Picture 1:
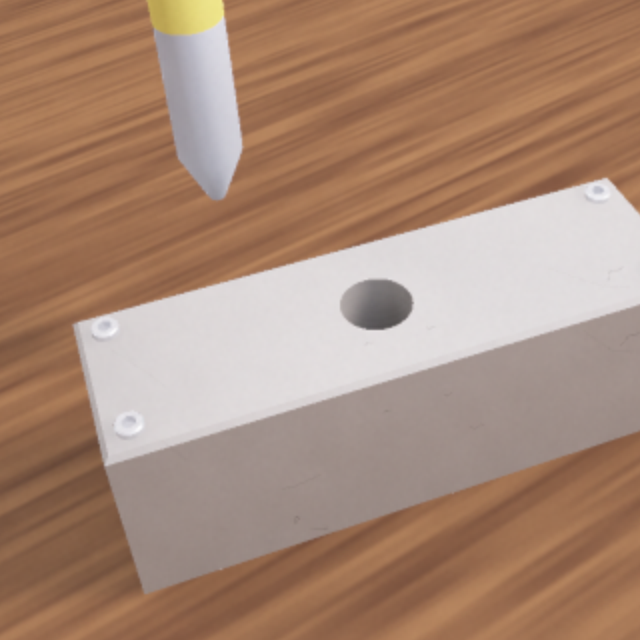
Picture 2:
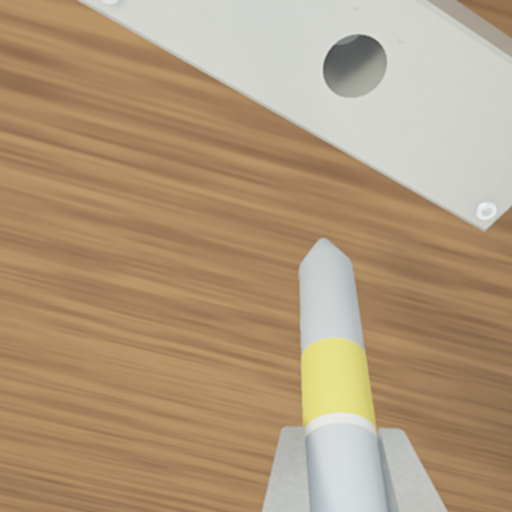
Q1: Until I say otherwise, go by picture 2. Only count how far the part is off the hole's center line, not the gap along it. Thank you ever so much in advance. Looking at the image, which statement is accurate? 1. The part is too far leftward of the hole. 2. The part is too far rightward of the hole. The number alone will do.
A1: 1
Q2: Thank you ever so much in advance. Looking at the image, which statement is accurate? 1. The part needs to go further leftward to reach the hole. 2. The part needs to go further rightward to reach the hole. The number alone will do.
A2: 2
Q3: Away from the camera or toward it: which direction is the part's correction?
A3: Toward the camera.
